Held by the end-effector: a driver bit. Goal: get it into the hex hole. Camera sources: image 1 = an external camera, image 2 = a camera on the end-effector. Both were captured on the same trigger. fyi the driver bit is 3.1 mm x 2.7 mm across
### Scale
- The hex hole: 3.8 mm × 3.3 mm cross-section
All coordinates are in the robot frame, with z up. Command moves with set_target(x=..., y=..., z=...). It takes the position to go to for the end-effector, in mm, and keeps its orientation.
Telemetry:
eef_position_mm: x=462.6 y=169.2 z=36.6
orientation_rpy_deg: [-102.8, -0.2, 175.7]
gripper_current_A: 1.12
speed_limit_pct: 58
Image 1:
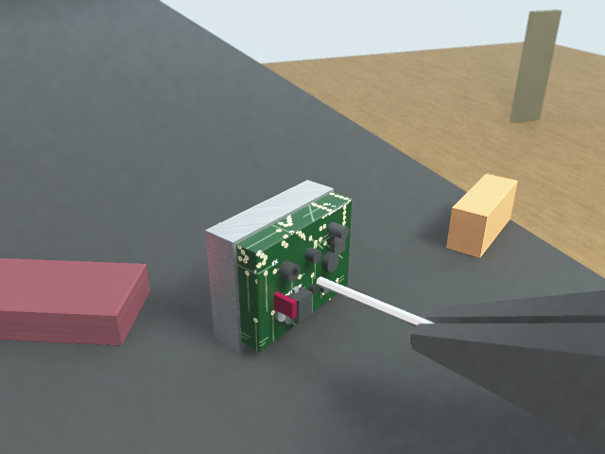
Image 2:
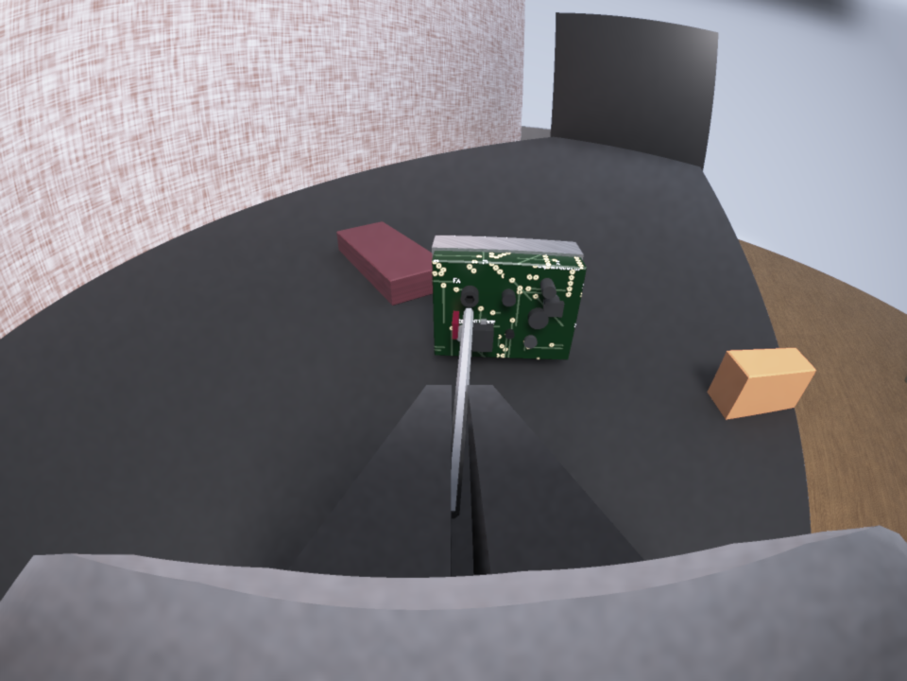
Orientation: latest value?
[-102.8, -0.2, 175.7]
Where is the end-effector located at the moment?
x=462.6 y=169.2 z=36.6
